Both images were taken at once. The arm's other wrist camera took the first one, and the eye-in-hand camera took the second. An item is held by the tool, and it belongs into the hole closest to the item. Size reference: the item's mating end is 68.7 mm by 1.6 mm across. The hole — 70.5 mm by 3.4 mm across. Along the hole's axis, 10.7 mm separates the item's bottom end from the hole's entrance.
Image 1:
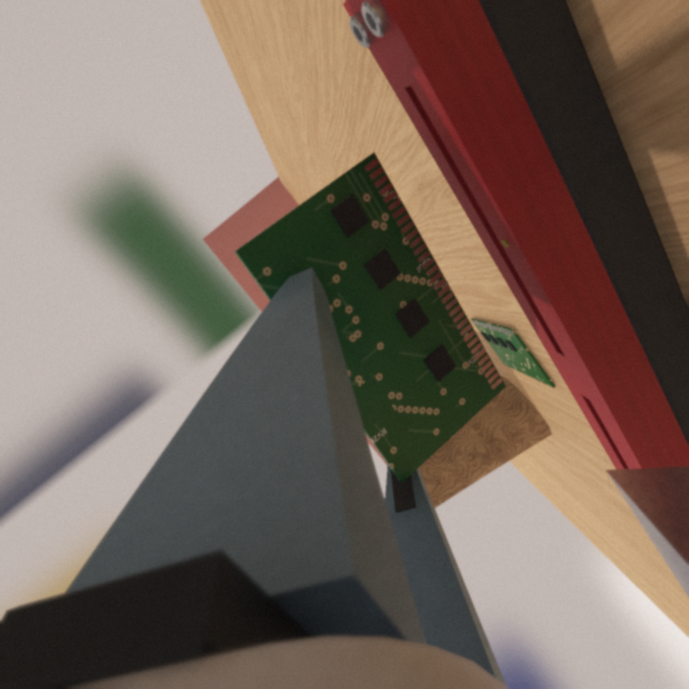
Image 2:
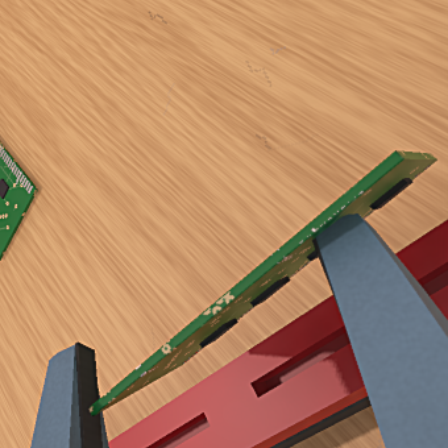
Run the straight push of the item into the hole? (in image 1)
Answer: No. Tilt the item's back end 16° away from the camera, pivoting on its leading end. Roll it 4° clockwise, as seen from its back end. Shift the item 14.7 mm towards the camera. Then guide it straight in.

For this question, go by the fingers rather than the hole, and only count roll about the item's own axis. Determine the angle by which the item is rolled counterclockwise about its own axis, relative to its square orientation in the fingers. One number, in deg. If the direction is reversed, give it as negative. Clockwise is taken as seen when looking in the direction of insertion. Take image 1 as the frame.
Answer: 13
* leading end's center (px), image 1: x=445, y=280
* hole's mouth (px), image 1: x=494, y=239
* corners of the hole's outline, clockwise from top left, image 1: x=404, y=88, x=410, y=85, x=565, y=357, x=556, y=351
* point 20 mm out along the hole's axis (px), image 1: x=420, y=297
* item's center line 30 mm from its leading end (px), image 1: x=353, y=356
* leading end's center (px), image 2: x=292, y=271
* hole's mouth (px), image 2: x=383, y=312
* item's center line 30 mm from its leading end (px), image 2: x=239, y=295
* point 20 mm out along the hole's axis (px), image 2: x=333, y=312
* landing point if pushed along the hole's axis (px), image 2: x=319, y=273
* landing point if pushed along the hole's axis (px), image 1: x=480, y=252
